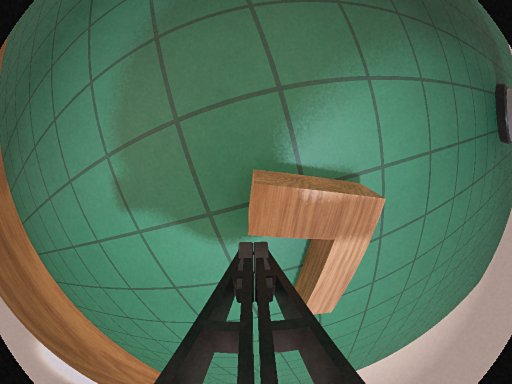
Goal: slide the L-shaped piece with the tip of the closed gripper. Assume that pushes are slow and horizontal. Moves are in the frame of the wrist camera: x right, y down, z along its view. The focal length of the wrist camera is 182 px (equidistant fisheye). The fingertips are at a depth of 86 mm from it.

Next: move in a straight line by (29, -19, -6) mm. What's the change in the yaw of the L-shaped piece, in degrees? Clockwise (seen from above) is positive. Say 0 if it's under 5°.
23

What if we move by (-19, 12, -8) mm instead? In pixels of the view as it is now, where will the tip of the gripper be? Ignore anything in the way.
(213, 277)
